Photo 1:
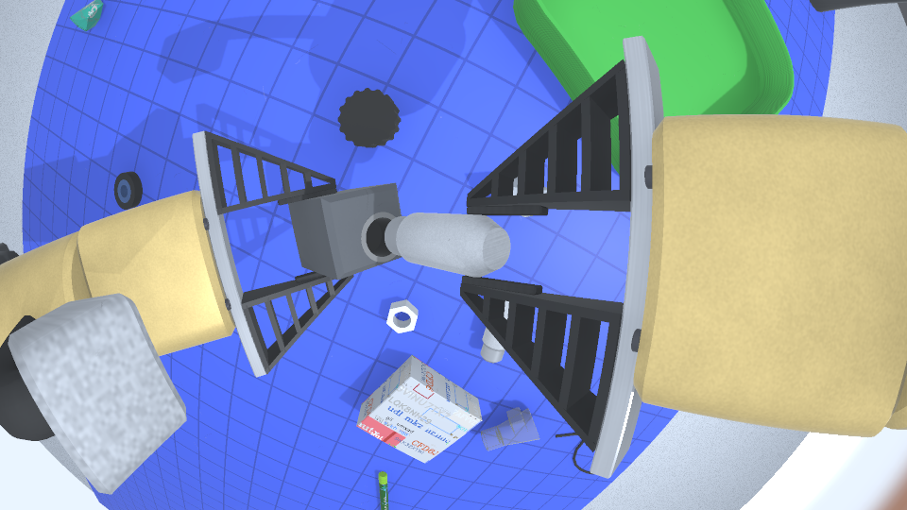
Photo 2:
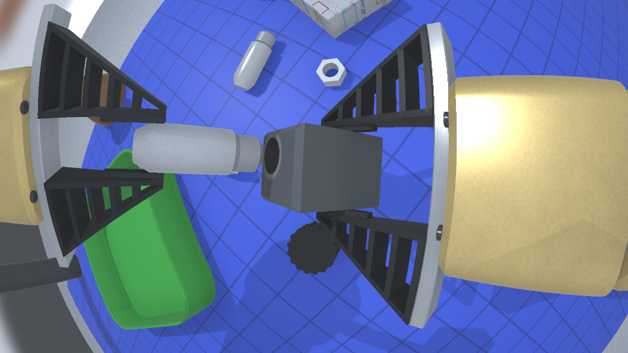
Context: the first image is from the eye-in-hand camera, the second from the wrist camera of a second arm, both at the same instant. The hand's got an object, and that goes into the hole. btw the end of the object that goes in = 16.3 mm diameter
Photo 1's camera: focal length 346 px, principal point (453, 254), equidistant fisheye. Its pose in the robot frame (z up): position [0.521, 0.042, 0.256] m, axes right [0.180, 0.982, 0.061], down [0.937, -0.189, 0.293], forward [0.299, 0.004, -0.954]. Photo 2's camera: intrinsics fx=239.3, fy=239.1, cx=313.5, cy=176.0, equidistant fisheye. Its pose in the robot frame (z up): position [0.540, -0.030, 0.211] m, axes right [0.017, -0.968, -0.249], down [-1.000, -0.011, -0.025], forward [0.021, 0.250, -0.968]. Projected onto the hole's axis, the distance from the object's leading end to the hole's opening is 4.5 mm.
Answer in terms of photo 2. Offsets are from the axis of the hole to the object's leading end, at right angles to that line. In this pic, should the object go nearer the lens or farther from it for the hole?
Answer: Nearer
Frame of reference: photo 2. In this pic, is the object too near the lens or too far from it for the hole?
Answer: Too far
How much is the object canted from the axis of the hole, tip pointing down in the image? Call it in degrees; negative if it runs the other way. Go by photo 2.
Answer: 1
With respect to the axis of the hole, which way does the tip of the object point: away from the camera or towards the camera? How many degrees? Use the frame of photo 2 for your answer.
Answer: away, 3°
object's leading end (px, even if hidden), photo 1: (398, 235)
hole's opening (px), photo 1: (382, 237)
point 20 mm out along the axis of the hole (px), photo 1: (411, 239)
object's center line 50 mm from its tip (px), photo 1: (485, 247)
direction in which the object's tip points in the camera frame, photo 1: [-0.66, -0.12, 0.74]
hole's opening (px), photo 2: (271, 155)
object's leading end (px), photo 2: (258, 154)
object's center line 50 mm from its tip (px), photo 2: (145, 146)
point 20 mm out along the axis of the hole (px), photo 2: (227, 152)
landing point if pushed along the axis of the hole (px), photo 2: (267, 155)
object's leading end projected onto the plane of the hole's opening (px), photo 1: (392, 235)
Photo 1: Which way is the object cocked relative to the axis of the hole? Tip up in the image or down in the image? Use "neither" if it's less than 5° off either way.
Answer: neither
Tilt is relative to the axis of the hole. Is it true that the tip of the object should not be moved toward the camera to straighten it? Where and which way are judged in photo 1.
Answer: No
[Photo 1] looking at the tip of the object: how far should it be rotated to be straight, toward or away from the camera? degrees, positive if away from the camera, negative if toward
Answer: -3°
